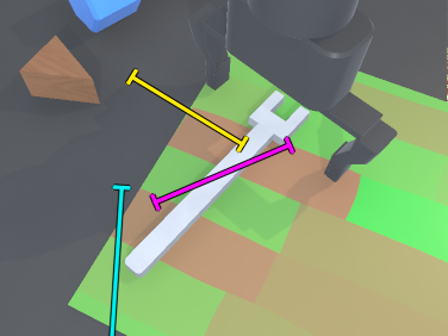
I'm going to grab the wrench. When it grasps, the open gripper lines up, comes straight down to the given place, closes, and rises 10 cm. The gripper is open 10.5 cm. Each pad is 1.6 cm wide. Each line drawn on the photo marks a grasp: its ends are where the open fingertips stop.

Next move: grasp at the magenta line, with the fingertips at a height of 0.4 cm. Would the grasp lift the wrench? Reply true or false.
false
